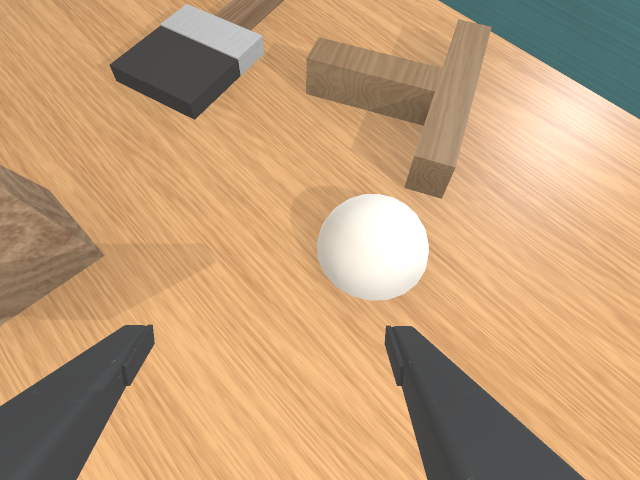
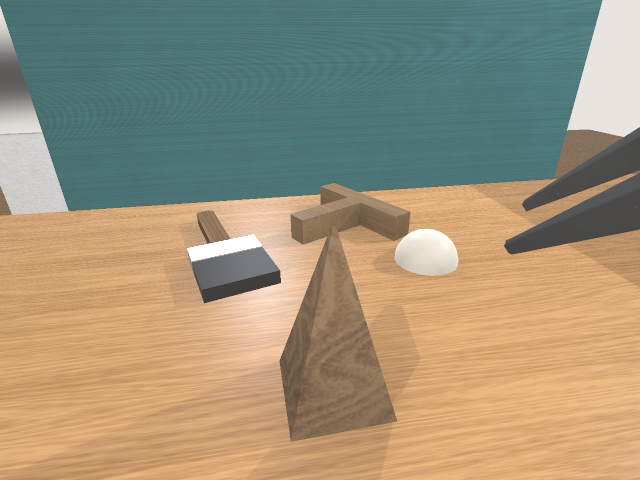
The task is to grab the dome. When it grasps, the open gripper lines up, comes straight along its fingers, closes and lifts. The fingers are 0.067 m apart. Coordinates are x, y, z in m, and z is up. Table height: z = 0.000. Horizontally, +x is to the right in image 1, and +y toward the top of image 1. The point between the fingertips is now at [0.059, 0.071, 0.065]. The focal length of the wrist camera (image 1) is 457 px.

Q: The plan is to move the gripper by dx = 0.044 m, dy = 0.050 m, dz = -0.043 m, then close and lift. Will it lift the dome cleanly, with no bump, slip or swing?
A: No

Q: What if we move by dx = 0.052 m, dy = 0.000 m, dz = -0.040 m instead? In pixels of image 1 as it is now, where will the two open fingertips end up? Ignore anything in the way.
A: [326, 372] and [506, 372]

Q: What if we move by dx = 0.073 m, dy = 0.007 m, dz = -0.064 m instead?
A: [374, 370] and [531, 370]

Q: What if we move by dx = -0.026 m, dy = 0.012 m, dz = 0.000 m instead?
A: [76, 293] and [298, 295]

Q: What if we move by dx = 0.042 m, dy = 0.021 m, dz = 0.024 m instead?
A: [301, 230] and [545, 232]

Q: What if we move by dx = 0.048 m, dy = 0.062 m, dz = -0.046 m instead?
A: [317, 235] and [465, 237]

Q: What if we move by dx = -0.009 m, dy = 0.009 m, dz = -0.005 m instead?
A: [134, 309] and [351, 310]

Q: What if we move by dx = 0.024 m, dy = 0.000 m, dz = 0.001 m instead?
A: [235, 333] and [466, 333]
